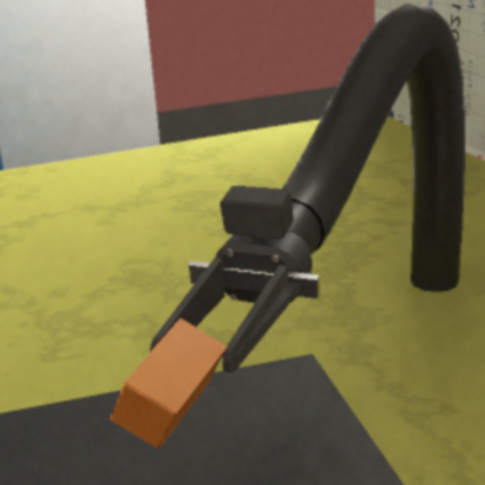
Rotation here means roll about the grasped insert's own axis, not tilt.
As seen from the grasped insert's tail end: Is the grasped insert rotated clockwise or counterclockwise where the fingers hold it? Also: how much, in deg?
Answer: counterclockwise, 27°
